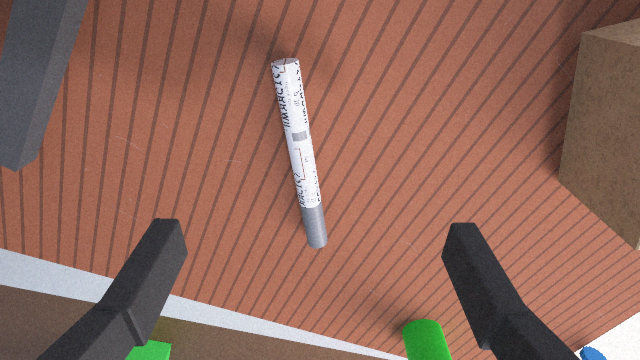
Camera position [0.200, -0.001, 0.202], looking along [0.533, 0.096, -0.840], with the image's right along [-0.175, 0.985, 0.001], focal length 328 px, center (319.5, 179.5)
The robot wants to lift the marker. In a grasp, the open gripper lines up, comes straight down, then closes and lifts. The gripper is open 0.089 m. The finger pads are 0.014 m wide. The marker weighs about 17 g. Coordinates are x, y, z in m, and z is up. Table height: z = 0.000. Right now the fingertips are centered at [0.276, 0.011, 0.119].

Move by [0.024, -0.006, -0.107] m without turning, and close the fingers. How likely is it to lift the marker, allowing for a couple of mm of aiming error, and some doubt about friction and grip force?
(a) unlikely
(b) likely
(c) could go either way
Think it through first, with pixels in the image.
Open fingertips: [233, 150] and [369, 152]
Their height above the table: 0.012 m
Way in: clear.
The fingers overlap it by 0.004 m from their tips.
They meet a corner or a slope.
That's too steep for friction to hold.
Answer: a
